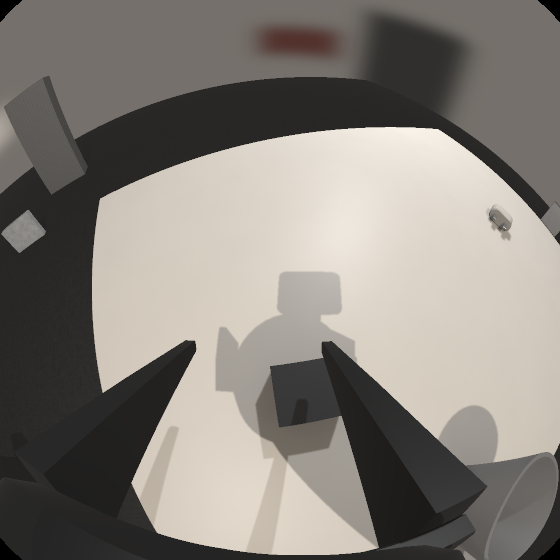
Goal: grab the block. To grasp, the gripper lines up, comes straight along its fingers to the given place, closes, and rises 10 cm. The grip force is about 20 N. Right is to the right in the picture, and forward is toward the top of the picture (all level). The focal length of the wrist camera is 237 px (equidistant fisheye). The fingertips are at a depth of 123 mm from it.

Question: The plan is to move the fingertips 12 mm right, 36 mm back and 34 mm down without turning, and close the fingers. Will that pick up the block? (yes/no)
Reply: no
